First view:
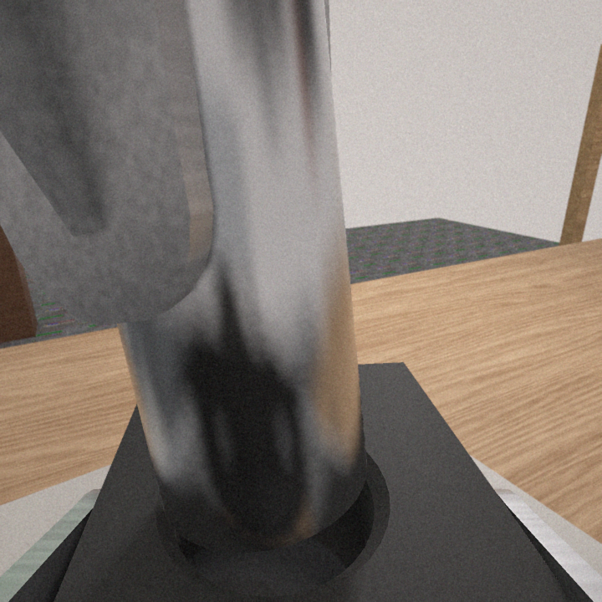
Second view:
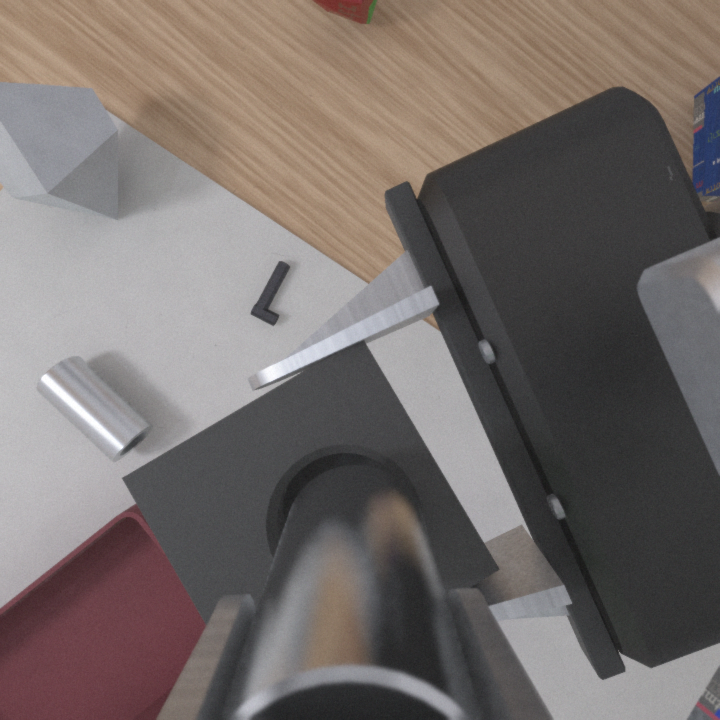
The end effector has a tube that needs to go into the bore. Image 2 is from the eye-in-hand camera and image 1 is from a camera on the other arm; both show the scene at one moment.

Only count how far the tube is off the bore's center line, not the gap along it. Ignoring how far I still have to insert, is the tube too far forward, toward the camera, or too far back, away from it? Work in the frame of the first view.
It's too far forward.
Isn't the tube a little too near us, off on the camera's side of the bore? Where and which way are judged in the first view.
Yes
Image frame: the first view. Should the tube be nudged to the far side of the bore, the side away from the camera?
Yes
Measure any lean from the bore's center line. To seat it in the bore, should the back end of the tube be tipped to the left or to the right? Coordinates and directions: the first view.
right
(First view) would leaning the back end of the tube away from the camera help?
no
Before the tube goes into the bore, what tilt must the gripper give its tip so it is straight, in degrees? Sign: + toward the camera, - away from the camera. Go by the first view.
-6°
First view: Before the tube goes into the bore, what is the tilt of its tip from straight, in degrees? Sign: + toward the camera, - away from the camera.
+6°
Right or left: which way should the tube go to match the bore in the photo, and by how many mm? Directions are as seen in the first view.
Right, 1 mm
